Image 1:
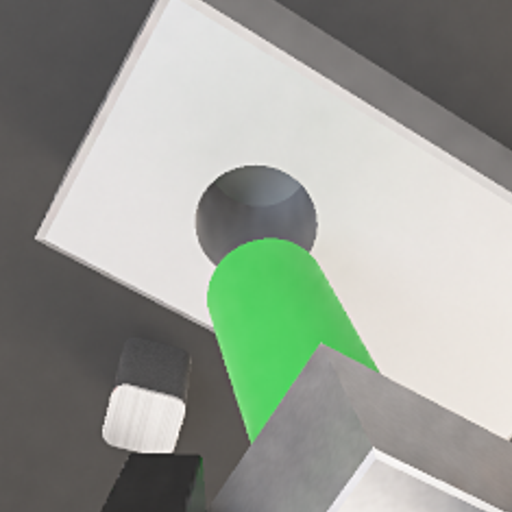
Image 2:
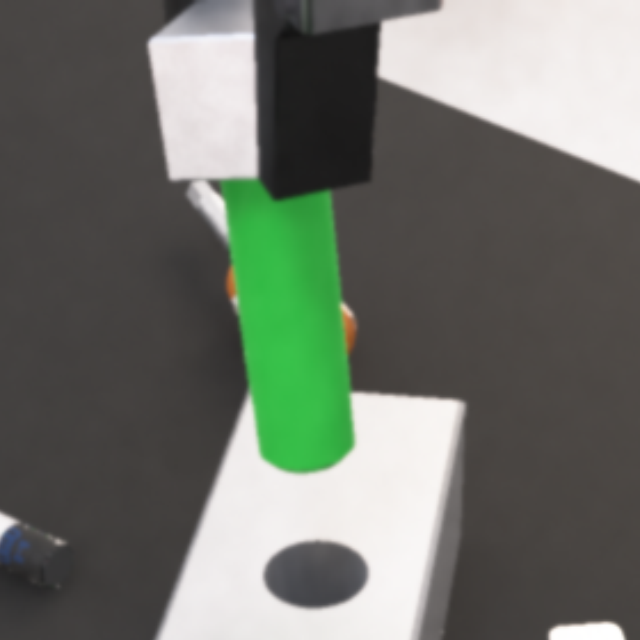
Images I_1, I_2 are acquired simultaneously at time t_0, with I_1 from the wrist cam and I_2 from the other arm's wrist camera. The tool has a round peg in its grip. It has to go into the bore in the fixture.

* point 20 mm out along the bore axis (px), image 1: [255, 273]
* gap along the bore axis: 25.9 mm
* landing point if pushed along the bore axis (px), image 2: [313, 568]
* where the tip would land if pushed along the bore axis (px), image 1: [265, 225]
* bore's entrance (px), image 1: [256, 224]
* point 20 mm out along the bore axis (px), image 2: [312, 487]
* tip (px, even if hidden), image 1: [264, 290]
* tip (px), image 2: [308, 456]
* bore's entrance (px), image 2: [316, 573]
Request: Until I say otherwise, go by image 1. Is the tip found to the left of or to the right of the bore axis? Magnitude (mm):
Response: 1.4 mm right
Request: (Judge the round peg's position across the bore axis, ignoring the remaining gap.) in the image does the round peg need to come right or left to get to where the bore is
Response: left
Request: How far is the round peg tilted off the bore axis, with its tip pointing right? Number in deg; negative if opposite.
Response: -10
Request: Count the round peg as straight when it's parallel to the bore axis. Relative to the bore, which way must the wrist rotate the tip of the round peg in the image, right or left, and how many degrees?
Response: Right, 10 degrees
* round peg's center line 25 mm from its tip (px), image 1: [299, 368]
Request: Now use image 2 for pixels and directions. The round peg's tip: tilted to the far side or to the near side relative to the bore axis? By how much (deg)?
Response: 9° to the near side
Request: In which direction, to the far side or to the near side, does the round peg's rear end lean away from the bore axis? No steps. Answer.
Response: far side
